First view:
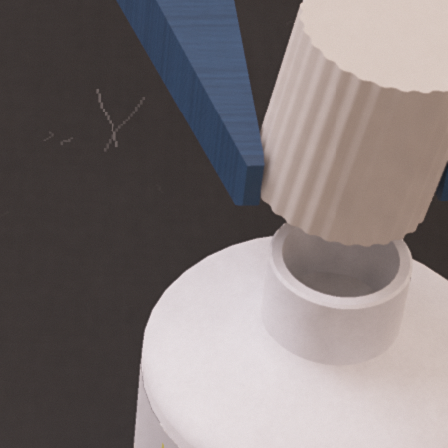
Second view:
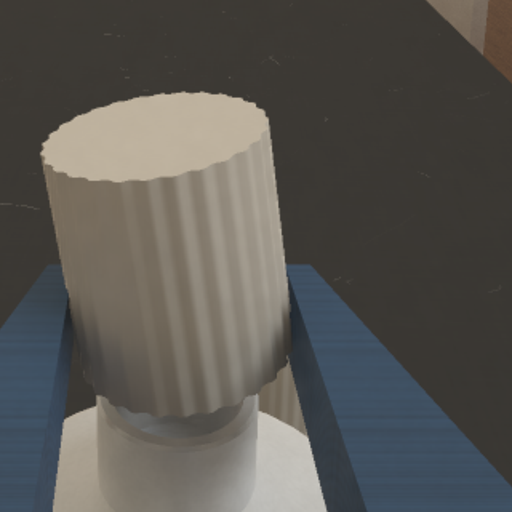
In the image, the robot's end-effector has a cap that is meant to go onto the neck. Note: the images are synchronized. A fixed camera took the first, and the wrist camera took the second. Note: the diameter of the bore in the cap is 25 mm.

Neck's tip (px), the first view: (340, 255)
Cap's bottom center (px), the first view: (339, 184)
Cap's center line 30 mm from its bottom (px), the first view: (392, 34)
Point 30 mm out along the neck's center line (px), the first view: (365, 112)
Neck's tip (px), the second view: (177, 391)
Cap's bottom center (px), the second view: (186, 343)
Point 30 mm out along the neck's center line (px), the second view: (179, 199)
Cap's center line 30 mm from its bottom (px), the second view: (154, 137)
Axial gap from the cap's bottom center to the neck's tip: 11 mm
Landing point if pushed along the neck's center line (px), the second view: (185, 414)
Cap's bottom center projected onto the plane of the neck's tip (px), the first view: (330, 235)
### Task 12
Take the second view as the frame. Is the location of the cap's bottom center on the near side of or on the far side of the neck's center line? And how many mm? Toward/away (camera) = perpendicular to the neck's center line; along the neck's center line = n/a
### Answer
Near side, 5 mm
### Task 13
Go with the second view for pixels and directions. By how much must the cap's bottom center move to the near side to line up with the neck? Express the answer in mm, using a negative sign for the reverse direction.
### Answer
-5
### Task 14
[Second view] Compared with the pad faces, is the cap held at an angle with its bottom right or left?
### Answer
Right
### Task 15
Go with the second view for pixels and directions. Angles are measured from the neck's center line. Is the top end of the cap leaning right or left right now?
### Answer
Left
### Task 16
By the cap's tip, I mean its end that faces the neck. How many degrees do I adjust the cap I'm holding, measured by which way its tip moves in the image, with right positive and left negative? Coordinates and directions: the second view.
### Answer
-8.3°
